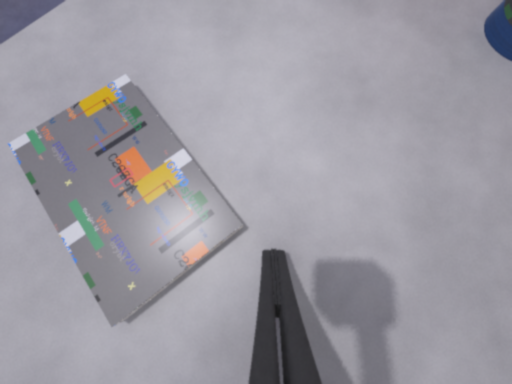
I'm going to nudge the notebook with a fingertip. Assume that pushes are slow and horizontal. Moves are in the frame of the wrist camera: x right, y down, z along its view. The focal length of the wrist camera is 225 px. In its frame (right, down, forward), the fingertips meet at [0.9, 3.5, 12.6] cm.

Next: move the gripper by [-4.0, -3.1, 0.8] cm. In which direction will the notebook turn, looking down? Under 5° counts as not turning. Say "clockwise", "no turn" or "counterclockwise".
counterclockwise

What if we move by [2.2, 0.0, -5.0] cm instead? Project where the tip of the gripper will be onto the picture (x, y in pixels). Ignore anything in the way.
[350, 297]

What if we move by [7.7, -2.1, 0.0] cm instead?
[410, 217]

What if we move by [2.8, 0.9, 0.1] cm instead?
[323, 271]
